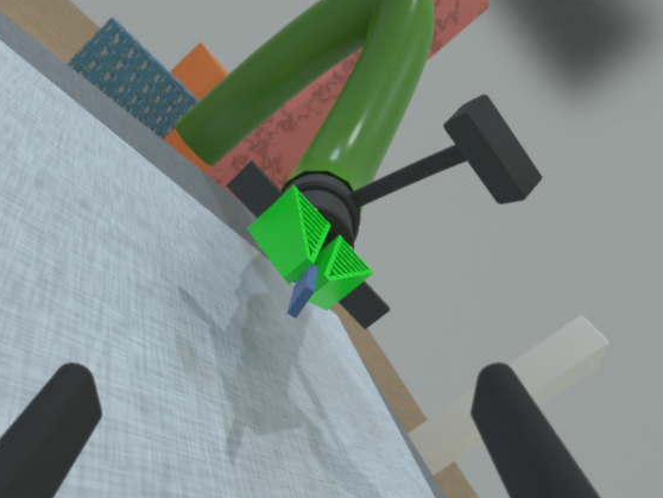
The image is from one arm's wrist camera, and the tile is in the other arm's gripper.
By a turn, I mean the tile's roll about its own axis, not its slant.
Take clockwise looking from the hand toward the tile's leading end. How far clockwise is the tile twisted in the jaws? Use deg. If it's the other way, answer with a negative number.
+15
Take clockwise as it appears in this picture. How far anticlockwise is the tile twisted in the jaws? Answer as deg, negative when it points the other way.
+15
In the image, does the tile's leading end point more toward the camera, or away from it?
Toward
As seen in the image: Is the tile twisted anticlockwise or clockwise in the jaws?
Anticlockwise
